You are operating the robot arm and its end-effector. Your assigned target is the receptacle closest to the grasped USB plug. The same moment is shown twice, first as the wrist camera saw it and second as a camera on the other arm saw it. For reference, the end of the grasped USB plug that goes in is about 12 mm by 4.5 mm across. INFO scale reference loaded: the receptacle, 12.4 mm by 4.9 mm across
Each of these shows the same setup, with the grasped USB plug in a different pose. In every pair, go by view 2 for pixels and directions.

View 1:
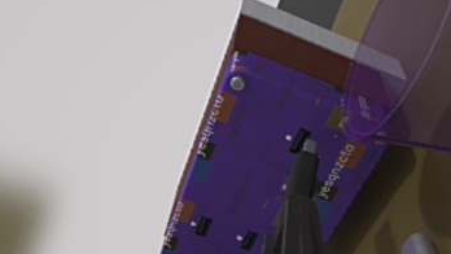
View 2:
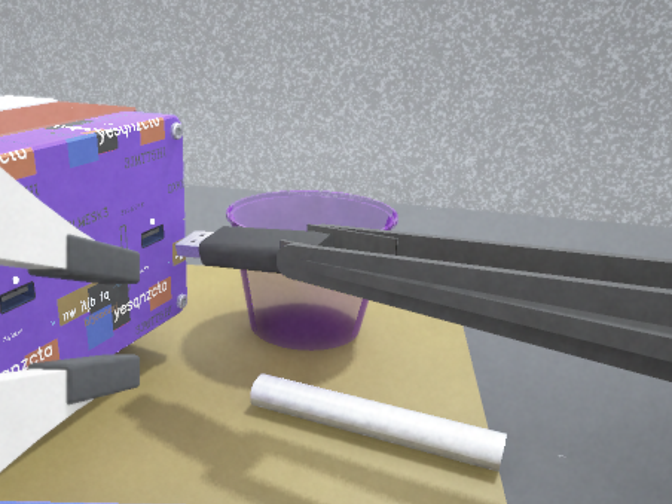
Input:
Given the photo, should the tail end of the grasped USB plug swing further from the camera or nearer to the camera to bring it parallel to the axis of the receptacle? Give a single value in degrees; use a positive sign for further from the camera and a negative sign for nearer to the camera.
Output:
6.8

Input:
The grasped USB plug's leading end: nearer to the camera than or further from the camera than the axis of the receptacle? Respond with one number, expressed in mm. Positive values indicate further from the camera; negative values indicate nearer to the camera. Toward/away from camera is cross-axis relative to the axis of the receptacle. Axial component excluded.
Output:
4

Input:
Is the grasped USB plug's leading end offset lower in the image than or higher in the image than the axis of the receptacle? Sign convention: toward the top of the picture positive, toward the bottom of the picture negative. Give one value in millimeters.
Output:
0

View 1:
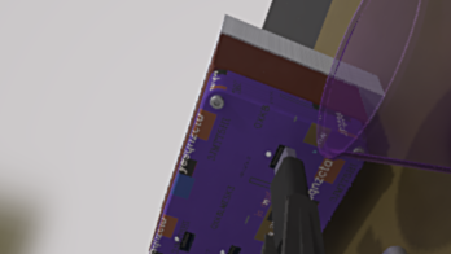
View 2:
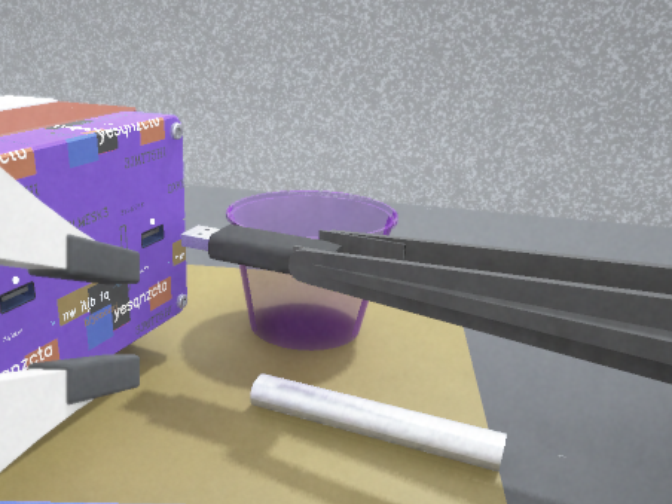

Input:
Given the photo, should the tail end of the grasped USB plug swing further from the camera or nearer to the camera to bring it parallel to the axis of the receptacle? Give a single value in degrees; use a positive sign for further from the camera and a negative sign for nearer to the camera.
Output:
-4.0

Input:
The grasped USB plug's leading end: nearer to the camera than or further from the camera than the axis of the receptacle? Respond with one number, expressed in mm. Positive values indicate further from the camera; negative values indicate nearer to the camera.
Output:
6

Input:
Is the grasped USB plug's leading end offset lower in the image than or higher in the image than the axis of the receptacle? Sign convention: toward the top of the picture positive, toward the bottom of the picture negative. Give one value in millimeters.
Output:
3

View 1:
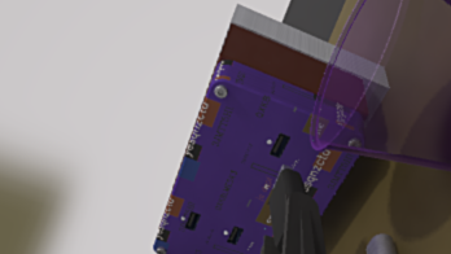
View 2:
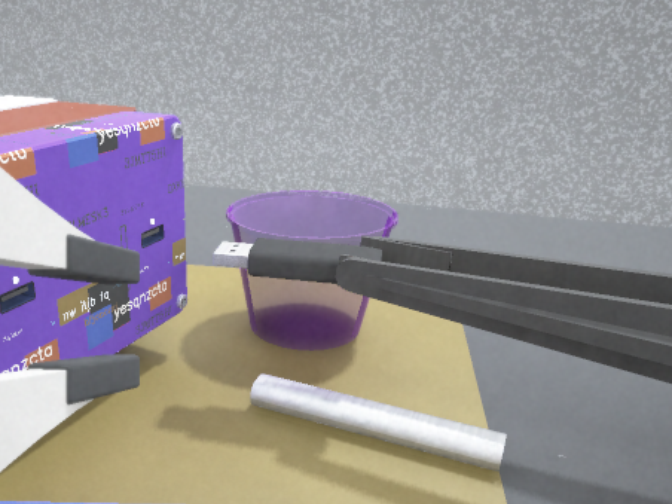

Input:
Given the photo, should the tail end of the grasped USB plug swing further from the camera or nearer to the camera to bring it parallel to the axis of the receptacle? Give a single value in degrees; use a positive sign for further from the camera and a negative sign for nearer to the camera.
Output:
-16.4

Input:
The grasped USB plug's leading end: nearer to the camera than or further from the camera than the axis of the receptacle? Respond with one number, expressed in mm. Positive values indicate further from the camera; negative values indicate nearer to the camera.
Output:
2

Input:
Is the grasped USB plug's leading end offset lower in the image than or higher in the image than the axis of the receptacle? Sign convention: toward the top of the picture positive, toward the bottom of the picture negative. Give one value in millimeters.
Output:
-1

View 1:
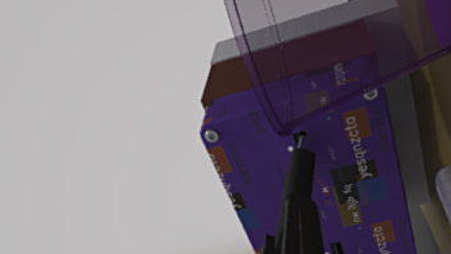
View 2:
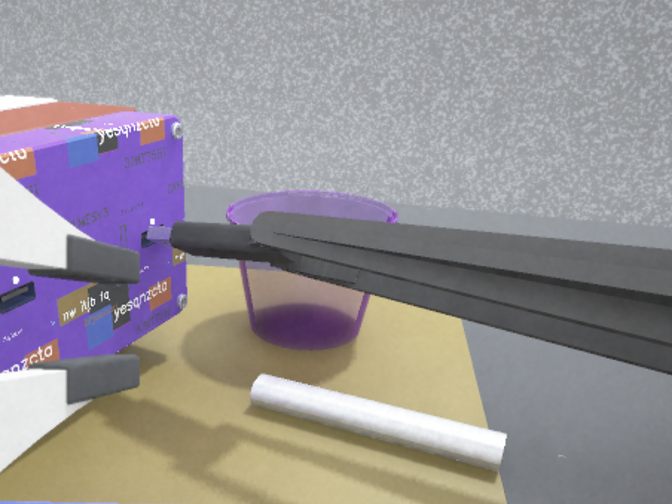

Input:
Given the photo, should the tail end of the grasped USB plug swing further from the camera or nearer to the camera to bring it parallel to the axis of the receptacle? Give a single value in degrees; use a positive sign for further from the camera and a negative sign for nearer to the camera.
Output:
4.1

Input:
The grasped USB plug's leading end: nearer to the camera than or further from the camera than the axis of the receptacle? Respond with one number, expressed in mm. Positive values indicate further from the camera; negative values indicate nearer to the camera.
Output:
0

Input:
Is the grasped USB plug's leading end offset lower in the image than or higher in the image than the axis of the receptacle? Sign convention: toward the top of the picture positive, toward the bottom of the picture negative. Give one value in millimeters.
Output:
0

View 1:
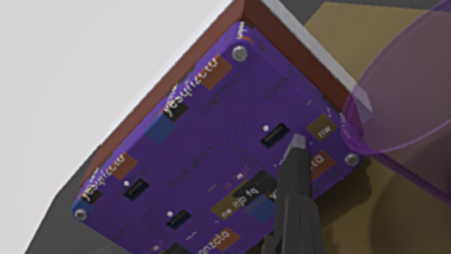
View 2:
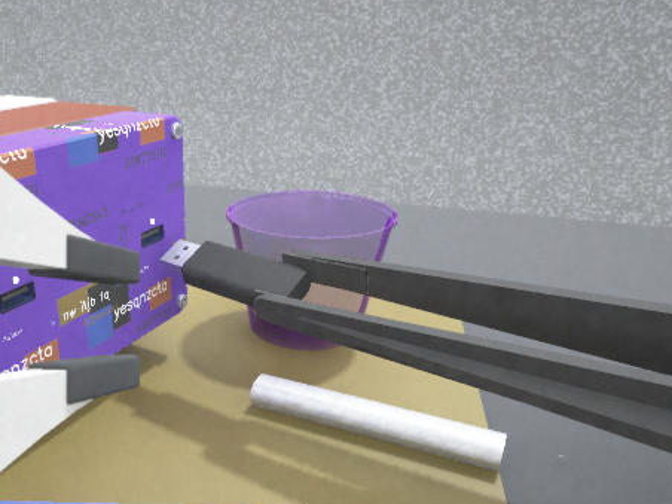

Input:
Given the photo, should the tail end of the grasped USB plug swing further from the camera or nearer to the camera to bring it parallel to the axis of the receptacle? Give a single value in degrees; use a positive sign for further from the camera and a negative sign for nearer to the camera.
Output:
4.3

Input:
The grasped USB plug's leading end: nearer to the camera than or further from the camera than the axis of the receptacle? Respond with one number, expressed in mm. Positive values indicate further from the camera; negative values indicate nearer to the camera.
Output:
7

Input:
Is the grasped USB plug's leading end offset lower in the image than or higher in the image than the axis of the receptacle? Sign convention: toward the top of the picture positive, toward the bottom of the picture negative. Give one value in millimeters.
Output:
-5

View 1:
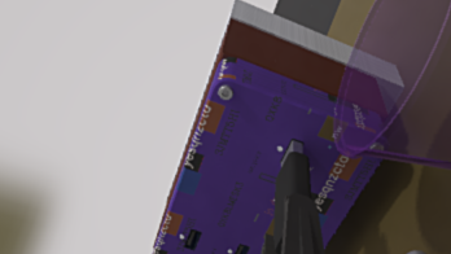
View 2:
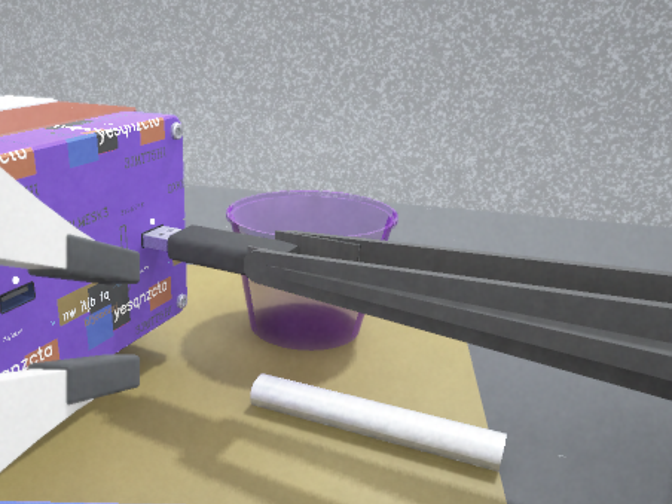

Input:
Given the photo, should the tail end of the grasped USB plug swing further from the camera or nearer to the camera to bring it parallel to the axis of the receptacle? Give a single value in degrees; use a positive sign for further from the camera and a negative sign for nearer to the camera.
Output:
0.0

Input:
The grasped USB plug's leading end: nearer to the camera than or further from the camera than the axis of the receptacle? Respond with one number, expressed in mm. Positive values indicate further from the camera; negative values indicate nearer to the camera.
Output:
0

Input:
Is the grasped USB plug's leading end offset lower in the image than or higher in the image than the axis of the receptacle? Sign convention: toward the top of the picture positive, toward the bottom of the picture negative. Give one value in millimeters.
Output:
0
